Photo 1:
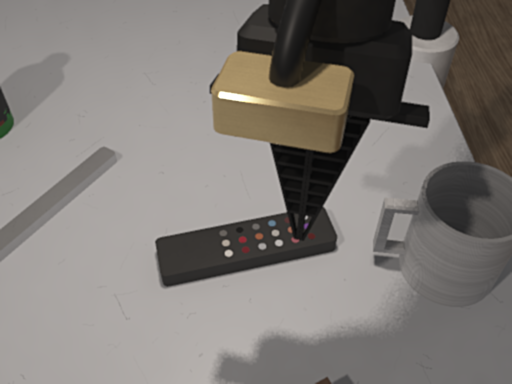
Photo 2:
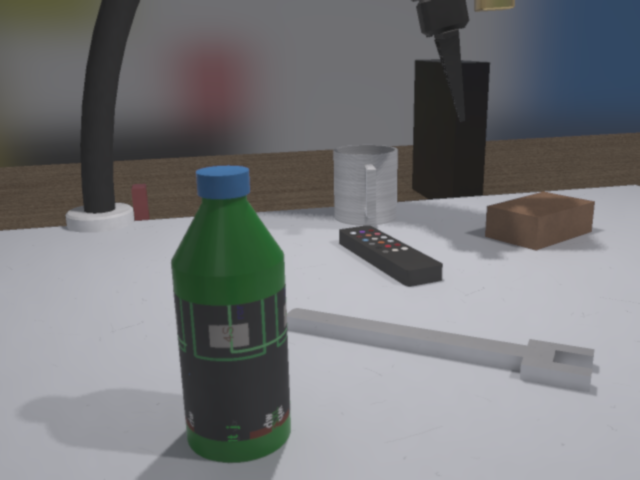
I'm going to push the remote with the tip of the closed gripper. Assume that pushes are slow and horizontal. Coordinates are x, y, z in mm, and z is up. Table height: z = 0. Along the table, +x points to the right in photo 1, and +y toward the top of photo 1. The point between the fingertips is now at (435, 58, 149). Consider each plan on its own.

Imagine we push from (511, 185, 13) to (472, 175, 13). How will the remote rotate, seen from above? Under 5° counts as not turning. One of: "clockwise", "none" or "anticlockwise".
none

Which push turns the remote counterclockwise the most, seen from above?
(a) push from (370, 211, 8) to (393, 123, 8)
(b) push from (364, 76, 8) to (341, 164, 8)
(a)
